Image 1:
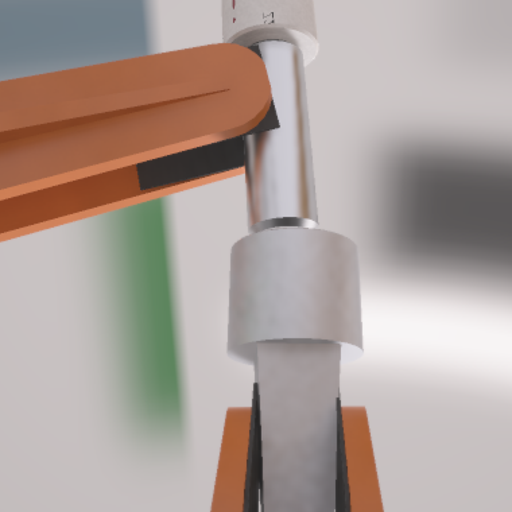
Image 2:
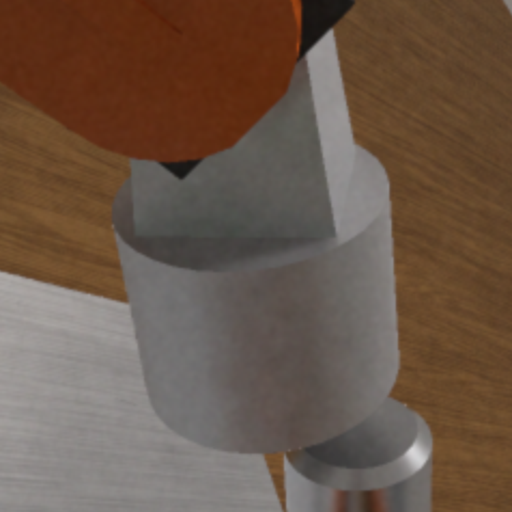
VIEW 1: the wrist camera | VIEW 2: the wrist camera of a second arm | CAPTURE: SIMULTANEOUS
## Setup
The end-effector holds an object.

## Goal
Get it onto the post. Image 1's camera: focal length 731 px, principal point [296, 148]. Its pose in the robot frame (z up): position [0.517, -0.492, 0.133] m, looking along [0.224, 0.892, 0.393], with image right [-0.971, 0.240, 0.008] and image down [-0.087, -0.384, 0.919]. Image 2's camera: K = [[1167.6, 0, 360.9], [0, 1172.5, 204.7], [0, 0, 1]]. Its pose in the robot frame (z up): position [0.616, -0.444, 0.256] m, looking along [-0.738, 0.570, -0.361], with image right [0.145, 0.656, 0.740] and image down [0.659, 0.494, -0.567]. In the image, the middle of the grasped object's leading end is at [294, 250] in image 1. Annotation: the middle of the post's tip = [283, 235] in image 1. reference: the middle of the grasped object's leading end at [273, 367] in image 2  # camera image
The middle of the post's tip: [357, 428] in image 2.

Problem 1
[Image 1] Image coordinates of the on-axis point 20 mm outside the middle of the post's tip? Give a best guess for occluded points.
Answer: [290, 340]
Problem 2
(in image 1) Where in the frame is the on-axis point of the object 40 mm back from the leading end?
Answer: [296, 493]
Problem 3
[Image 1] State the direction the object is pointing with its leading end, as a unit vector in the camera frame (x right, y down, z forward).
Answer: [-0.01, -0.88, 0.47]
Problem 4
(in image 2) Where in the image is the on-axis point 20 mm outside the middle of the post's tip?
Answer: [353, 239]
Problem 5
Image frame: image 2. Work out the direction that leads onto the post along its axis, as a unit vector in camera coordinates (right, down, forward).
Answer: [0.01, 0.89, 0.46]
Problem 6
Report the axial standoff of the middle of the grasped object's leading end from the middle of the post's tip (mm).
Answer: 6 mm
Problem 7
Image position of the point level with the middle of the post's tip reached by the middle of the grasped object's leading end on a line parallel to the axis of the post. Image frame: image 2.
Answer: [276, 416]
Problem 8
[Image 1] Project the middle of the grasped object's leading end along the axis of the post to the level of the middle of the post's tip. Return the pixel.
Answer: [292, 221]
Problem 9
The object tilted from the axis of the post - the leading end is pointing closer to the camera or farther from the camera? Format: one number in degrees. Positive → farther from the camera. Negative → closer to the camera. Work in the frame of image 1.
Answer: 3
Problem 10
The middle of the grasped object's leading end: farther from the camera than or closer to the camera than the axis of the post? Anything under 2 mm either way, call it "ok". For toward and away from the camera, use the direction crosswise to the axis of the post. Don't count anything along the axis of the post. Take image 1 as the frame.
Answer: closer
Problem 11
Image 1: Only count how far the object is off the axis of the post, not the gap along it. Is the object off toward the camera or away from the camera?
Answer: toward the camera
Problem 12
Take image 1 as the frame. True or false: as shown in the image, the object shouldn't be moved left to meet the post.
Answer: False
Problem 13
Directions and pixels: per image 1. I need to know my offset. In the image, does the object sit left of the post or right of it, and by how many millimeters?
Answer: Right of it, 2 mm
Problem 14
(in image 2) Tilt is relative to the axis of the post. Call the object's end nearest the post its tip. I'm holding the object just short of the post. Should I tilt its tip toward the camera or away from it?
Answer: Toward the camera.
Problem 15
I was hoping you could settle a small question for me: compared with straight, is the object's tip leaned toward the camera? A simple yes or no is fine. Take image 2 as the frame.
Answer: No
